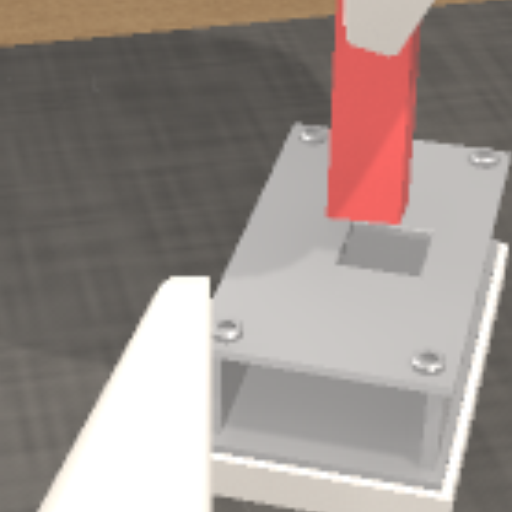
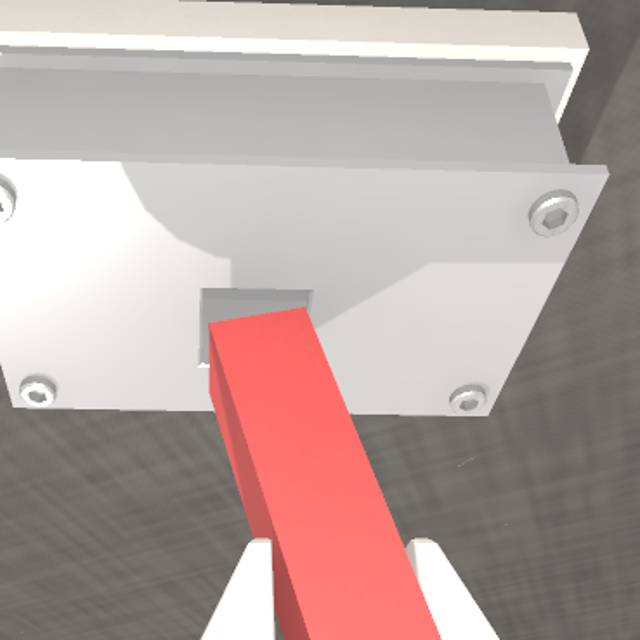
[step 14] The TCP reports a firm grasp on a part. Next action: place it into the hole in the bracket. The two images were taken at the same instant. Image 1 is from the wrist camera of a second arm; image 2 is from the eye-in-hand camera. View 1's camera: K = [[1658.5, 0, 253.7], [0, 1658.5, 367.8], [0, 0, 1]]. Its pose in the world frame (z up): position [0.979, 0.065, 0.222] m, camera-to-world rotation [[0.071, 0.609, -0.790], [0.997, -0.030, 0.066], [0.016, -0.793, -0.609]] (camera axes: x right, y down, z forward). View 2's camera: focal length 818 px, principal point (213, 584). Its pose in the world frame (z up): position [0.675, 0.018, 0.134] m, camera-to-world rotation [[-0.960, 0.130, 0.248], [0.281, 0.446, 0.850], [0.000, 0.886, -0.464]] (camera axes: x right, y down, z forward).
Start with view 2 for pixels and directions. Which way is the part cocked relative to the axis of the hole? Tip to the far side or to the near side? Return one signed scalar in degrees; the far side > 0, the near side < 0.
1
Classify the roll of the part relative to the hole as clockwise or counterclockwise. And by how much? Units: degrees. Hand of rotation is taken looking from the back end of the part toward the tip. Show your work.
Across its tip, its midline runs from (208, 359) to (300, 344)
Matched to the hole, that would run from (208, 358) to (300, 345)
So it's rolled about 2° counterclockwise
Final answer: 2° counterclockwise
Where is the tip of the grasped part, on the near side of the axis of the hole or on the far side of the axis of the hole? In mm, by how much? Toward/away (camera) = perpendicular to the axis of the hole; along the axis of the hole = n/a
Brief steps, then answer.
View 2: tip at (255, 352), hole at (253, 330)
View 1: tip at (368, 209), hole at (385, 247)
Let g be the gap along the axis, d the offset away from view 2's camera, and s the offset to the right in view 2
s ≈ 0.2 mm
In view 2 it looks 3.1 mm out along the axis: 0.71 g + 0.7 d = 3.1
In view 1 it looks -4.1 mm across the axis (right is positive): 1.0 d + 0.04 s = -4.1
Solving: g = 8.4 mm, d = -4.1 mm
Final answer: 4.1 mm to the near side
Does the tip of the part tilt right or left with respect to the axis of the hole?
Left
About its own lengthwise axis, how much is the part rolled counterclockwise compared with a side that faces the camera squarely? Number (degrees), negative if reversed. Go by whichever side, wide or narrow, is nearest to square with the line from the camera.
-16
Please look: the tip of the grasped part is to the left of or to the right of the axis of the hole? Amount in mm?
0.2 mm right
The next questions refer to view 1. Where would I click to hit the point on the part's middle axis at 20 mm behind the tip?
(373, 113)
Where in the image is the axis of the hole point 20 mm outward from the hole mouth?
(392, 162)
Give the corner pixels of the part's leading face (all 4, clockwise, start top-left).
(338, 195), (408, 201), (399, 224), (326, 217)
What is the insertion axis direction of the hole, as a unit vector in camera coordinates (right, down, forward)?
[-0.02, 0.79, 0.61]
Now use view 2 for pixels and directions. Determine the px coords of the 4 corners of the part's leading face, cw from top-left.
(208, 322), (305, 306), (296, 377), (209, 393)
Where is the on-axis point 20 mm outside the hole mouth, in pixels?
(256, 428)
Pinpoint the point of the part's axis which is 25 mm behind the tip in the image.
(300, 478)
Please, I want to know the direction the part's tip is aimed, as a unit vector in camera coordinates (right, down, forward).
[-0.22, -0.85, 0.48]
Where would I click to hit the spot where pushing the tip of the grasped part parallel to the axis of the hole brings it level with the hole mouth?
(253, 311)
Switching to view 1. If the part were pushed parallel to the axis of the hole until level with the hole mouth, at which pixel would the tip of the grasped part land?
(365, 244)
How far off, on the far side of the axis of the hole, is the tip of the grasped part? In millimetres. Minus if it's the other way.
0.4
